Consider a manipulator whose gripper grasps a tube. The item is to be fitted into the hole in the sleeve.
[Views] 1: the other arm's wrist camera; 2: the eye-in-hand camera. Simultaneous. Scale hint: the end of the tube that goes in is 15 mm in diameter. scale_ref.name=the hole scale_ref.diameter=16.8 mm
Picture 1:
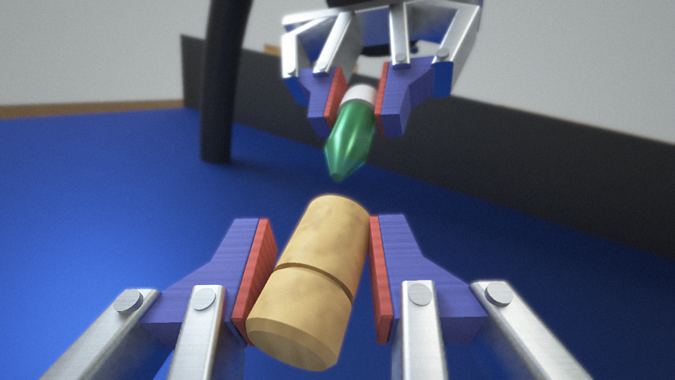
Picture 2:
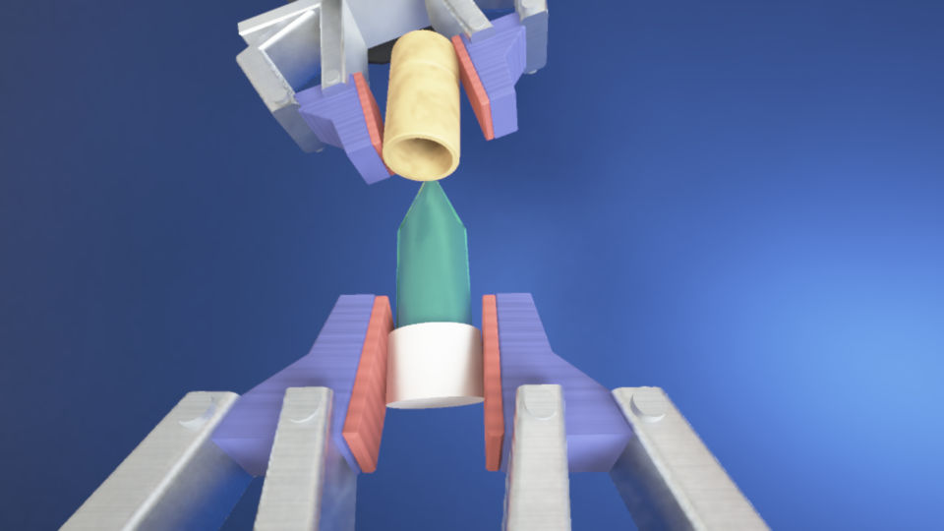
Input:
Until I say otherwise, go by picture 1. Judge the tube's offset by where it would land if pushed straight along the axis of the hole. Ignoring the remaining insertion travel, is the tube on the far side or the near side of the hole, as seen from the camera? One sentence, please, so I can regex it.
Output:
It is on the near side.
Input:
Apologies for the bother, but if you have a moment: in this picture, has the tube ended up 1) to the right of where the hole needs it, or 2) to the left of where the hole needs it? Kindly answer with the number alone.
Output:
2
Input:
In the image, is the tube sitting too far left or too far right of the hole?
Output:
Left
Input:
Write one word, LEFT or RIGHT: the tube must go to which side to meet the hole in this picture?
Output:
RIGHT
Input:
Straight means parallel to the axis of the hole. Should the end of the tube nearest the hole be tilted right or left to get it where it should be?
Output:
left
